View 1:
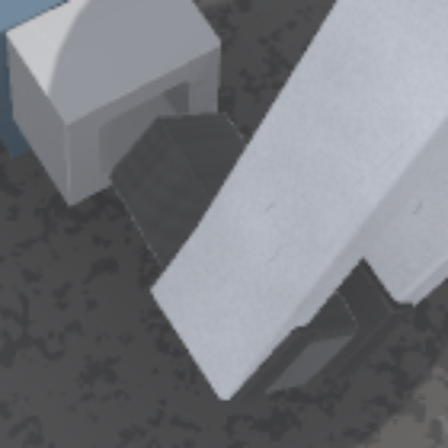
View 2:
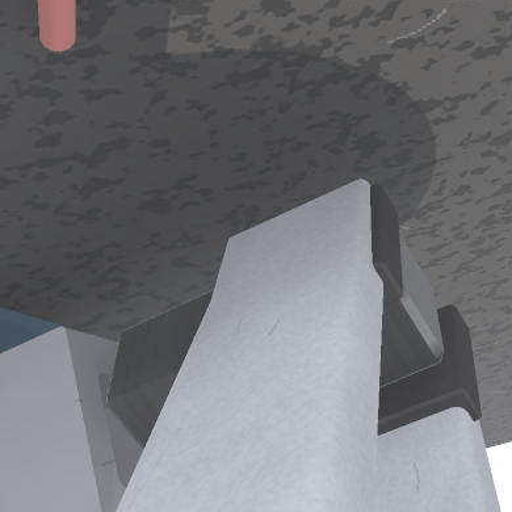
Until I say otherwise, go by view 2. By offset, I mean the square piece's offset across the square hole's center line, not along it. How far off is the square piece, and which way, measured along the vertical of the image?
4.2 mm toward the top

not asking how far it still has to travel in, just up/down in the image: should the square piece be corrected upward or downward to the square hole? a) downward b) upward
a

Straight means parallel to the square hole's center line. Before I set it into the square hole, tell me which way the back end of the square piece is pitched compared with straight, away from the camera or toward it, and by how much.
Away from the camera by 3°

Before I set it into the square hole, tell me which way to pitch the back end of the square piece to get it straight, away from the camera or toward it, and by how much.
Toward the camera by 3°

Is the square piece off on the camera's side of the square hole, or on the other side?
the camera's side

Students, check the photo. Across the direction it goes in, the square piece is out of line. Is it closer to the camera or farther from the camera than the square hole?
Closer
